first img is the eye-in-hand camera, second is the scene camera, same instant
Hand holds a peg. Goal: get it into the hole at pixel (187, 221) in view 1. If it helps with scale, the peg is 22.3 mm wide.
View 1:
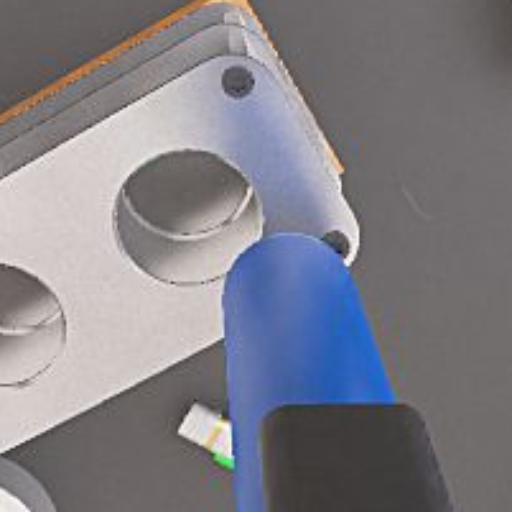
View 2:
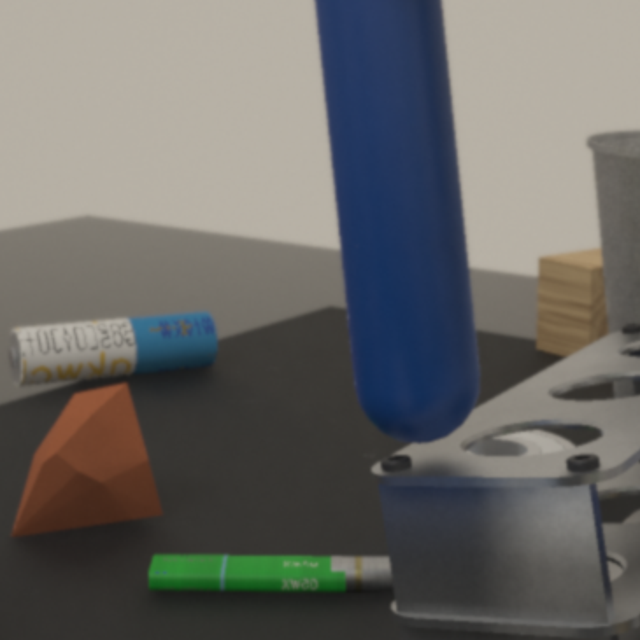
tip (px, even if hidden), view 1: (284, 277)
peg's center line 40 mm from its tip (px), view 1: (303, 373)
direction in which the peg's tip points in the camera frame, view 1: [-0.01, -0.25, 0.97]
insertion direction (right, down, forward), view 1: [-0.02, -0.31, 0.95]
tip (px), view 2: (423, 440)
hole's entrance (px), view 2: (533, 437)
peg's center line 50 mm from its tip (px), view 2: (394, 161)
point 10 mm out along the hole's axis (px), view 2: (525, 381)
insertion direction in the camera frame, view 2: [0.14, 0.99, 0.00]
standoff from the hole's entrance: 0.0021 m
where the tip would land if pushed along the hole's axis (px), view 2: (425, 451)
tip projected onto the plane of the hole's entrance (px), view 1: (283, 272)
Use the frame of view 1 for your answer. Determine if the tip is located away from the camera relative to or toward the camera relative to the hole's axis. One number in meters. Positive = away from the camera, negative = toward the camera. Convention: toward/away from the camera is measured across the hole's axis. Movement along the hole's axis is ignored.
0.0117
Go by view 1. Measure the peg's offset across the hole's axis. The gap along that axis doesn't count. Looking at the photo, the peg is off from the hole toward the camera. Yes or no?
No
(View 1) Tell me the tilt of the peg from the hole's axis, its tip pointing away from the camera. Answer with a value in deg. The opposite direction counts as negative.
3.3
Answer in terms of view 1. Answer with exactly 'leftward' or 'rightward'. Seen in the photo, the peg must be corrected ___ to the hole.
leftward
